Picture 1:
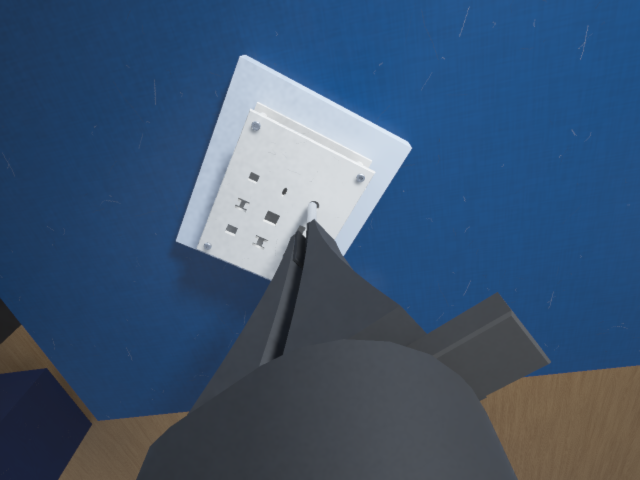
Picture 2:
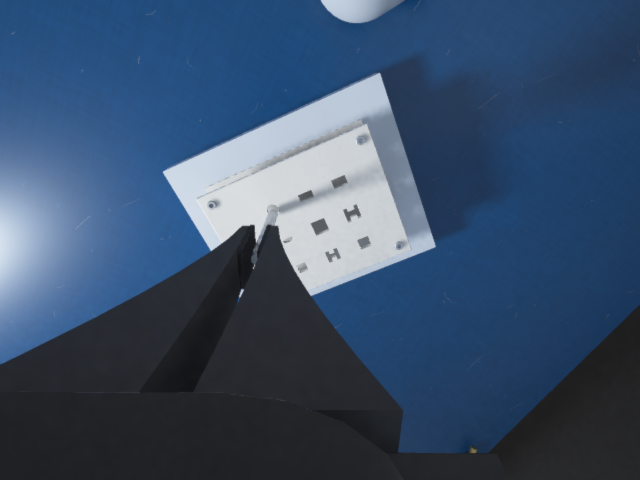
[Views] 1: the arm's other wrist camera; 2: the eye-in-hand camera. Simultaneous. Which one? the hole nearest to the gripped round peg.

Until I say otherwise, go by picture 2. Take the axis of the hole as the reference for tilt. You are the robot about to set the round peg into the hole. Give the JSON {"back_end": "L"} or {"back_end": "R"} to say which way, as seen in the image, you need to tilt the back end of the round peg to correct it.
{"back_end": "R"}

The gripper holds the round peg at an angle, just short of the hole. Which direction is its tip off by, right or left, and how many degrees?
Right, 3 degrees

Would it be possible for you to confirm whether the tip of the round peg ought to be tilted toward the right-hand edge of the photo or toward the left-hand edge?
It ought to be tilted toward the left-hand edge.

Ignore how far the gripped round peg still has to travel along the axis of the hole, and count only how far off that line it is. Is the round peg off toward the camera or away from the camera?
away from the camera
